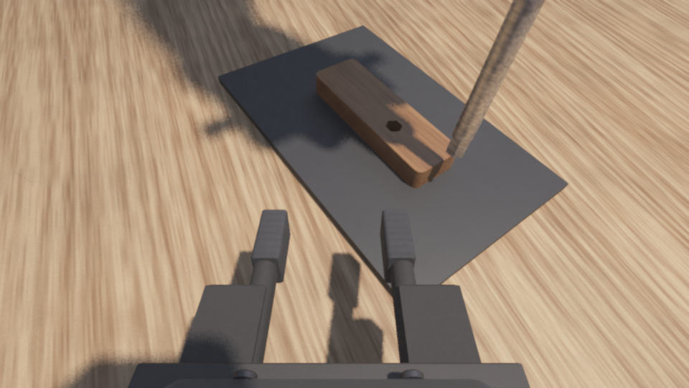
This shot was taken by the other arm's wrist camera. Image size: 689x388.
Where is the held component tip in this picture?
(454, 152)

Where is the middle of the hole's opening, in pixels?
(393, 125)

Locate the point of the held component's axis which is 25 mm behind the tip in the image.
(475, 109)

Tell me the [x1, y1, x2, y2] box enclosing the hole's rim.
[385, 120, 402, 131]

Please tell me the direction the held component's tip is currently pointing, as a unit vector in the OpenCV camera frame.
[-0.10, 0.60, 0.79]

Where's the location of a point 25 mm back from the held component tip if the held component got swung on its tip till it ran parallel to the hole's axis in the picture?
(473, 110)

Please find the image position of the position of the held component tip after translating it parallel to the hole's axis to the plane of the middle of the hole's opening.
(447, 168)

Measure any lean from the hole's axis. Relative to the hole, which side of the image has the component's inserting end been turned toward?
Left

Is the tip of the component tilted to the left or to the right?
The tip is tilted to the left.

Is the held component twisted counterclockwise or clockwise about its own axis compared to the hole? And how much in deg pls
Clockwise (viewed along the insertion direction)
1° counterclockwise

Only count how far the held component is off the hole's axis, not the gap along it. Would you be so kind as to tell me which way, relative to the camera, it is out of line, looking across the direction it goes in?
Toward the camera

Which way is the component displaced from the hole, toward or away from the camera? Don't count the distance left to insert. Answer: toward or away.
toward

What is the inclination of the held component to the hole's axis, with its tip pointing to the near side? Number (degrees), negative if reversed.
2

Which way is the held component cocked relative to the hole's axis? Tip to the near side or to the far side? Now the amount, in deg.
2° to the near side

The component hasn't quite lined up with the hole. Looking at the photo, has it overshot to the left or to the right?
It has overshot to the right.

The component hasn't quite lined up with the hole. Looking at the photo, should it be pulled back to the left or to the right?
It should be pulled back to the left.
